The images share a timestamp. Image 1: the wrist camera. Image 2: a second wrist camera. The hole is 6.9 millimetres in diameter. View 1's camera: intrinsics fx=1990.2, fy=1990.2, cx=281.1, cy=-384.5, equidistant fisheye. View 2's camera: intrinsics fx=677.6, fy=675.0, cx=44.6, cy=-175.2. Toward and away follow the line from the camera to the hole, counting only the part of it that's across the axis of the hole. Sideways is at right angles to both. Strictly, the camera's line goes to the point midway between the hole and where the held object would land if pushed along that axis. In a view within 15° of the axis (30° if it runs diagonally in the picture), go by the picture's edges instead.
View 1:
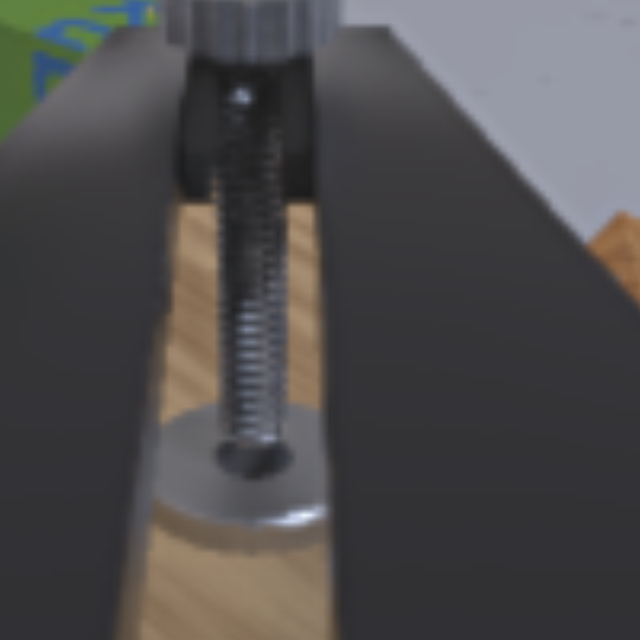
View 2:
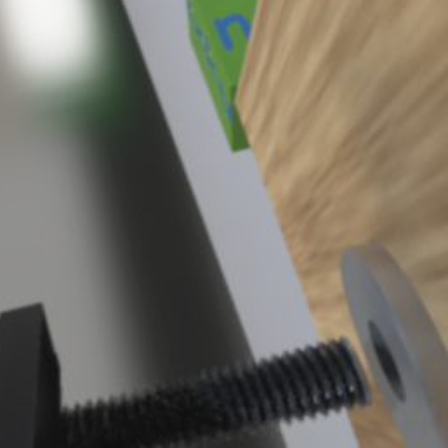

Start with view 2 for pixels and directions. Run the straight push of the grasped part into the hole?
Yes. It's lined up and straight, so slide it straight in.
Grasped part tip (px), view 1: [252, 428]
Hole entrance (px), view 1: [253, 456]
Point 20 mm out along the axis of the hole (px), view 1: [251, 256]
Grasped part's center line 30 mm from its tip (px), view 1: [250, 112]
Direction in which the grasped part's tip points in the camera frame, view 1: [0.00, 0.99, 0.17]
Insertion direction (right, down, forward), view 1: [0.00, 0.99, 0.17]
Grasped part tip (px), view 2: [357, 369]
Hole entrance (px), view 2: [386, 360]
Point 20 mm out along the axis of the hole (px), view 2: [196, 407]
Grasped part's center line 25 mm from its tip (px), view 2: [120, 428]
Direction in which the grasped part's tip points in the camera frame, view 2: [0.97, -0.24, 0.00]
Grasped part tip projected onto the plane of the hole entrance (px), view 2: [387, 362]
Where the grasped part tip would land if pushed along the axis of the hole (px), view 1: [252, 458]
